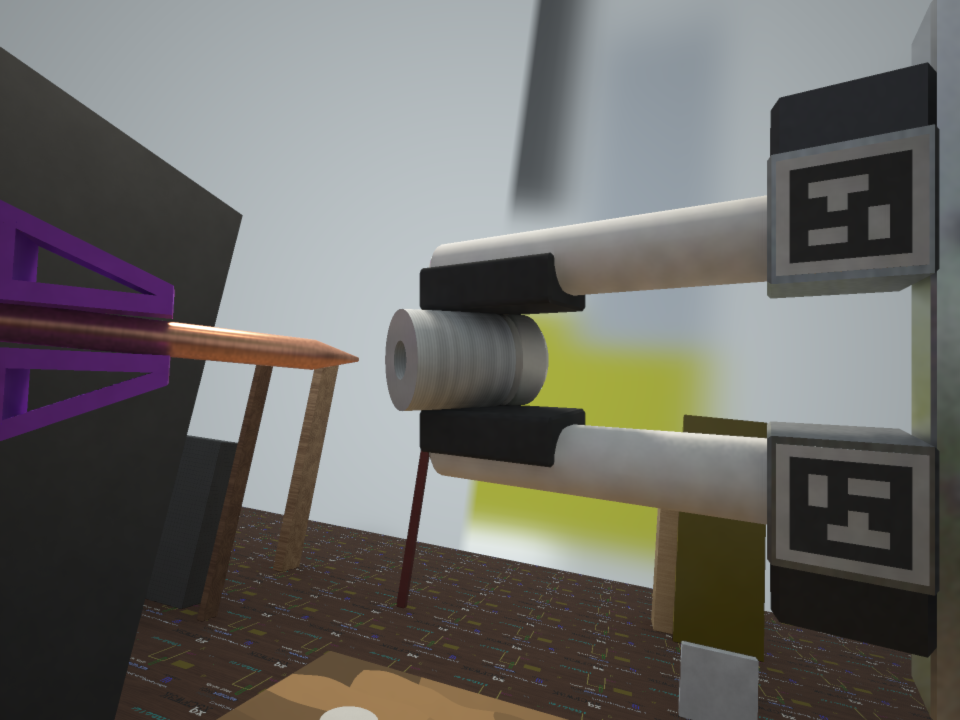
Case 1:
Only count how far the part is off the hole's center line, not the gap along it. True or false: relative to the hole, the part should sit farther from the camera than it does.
False
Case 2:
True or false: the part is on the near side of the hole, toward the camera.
False
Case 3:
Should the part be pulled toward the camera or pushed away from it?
pulled
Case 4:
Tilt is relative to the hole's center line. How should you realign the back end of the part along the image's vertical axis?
Tilt it down
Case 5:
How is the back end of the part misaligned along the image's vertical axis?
Tilted up
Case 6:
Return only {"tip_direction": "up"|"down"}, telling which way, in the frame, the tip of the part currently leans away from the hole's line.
{"tip_direction": "down"}
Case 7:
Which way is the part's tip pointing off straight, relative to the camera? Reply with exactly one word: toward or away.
away
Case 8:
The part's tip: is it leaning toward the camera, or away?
away
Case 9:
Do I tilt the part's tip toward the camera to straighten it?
Yes.
